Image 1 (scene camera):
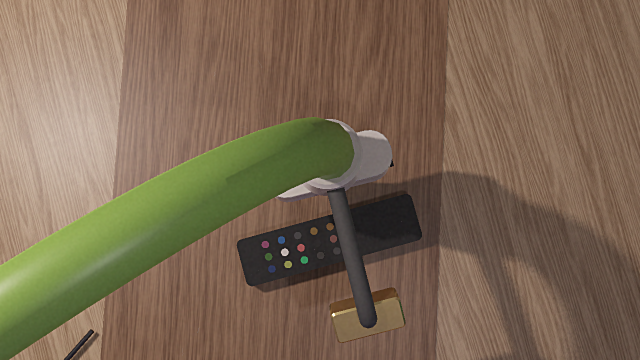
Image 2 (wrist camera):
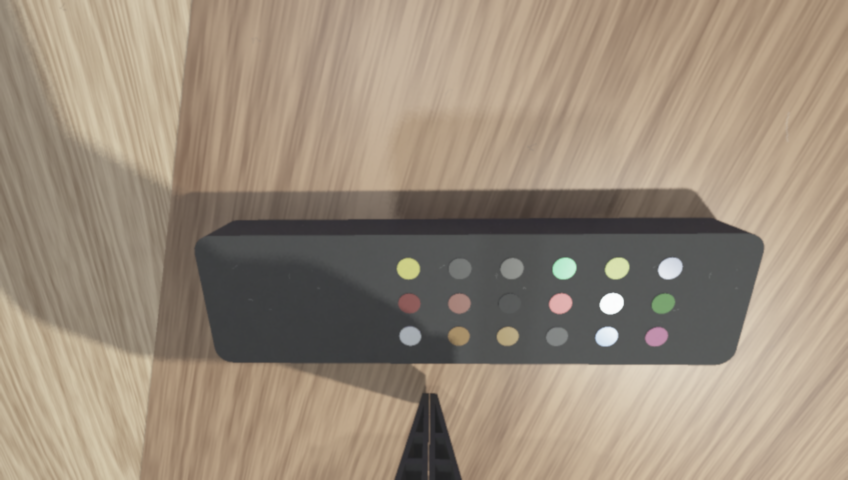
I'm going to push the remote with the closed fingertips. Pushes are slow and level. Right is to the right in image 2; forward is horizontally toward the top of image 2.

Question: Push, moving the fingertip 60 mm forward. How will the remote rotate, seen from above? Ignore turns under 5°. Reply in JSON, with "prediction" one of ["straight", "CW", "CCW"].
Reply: {"prediction": "CW"}

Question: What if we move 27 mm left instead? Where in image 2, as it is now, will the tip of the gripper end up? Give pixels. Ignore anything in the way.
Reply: [360, 405]

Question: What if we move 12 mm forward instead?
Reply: [428, 381]

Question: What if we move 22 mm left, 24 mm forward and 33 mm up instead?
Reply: [351, 419]

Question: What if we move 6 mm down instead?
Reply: [428, 395]
